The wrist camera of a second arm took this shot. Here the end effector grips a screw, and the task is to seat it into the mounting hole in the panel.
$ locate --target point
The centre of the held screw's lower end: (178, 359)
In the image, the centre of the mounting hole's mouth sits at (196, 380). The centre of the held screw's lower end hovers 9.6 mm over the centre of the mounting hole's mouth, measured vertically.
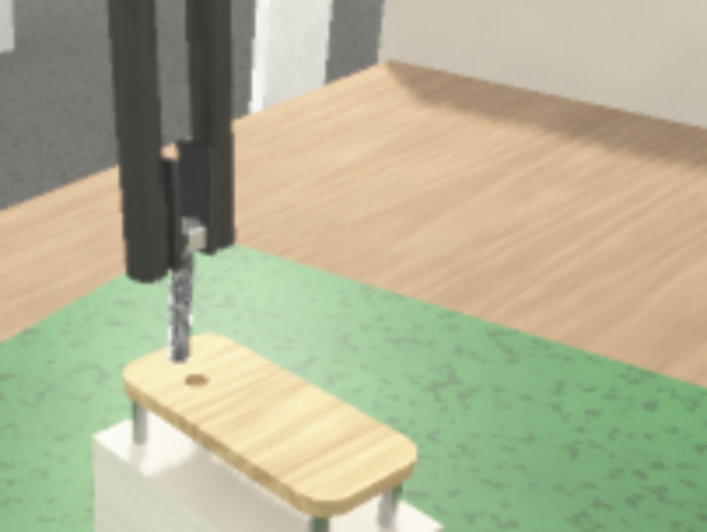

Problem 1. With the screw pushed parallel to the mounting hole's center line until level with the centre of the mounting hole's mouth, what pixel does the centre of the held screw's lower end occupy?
(178, 390)

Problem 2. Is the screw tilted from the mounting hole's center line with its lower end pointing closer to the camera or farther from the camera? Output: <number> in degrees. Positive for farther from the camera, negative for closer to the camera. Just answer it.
-3.1

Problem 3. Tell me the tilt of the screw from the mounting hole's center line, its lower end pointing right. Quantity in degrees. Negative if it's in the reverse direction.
-0.8

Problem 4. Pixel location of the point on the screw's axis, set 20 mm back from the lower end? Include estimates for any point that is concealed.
(181, 288)

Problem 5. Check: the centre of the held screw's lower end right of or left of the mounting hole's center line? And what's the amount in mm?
4.8 mm left

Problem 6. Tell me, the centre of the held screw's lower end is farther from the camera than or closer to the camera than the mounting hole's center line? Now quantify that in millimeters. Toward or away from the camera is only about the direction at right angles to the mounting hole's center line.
5.0 mm closer

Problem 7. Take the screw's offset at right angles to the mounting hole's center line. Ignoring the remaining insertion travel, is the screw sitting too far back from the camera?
No.
